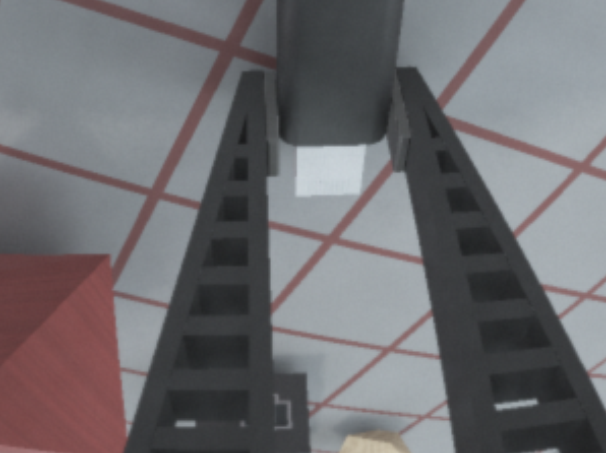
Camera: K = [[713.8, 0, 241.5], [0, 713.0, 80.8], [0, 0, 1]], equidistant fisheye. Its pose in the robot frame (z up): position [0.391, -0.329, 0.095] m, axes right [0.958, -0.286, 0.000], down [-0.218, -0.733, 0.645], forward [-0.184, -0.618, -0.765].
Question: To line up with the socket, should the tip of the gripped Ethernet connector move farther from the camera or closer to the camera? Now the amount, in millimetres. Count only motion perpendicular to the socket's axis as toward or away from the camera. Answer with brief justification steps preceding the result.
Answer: Tip at (326, 182), socket at (265, 415)
Gap along the axis ≈ 84.1 mm
Pushed straight in, it lands at (307, 382)
Its miss has a component of 34.2 px farther from the camera
Scale that way ≈ 3.25 px/mm
Offset = 34.2 / 3.25 = 10.5 mm
Answer: 10.5 mm closer
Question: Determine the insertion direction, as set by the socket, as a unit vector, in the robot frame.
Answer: [-0.25, -0.97, 0.00]
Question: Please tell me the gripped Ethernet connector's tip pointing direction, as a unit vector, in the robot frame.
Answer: [-0.26, -0.97, 0.02]
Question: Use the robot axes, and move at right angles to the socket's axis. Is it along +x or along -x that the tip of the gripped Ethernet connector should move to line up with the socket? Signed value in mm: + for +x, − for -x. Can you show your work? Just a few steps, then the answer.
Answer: Move right ≈ -10.9 mm, along [0.96, -0.25, 0.08]
Move farther from the camera ≈ -10.5 mm, along [0.08, -0.02, -1.00]
x: -10.9 × 0.96 + -10.5 × 0.08 = -11.3 mm
Answer: -11.3
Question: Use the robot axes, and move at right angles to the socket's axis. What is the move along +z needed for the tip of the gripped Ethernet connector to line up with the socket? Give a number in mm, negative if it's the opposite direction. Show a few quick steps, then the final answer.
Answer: Move right ≈ -10.9 mm, along [0.96, -0.25, 0.08]
Move farther from the camera ≈ -10.5 mm, along [0.08, -0.02, -1.00]
z: -10.9 × 0.08 + -10.5 × -1.0 = 9.6 mm
Answer: 9.6
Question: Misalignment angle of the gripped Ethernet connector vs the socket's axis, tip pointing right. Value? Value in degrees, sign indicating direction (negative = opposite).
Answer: 0
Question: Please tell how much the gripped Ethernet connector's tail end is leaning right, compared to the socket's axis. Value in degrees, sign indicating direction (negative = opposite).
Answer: 0
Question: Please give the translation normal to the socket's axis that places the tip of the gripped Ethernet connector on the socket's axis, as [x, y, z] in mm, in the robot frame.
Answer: [-11.3, 3.0, 9.6]
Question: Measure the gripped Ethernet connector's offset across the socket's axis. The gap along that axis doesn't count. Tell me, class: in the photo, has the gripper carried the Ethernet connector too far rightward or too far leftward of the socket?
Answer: It has carried it too far rightward.
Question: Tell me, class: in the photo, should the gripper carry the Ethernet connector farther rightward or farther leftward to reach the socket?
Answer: It should carry it farther leftward.
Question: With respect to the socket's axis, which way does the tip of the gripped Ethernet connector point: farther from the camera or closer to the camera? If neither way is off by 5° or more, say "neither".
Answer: neither
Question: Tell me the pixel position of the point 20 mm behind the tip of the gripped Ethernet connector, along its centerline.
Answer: (332, 99)
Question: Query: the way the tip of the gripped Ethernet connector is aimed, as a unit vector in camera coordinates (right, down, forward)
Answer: [0.03, 0.78, 0.63]
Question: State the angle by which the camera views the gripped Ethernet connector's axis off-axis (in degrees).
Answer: 43
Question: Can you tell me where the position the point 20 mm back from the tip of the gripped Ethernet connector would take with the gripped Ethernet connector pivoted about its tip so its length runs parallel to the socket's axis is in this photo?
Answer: (332, 101)
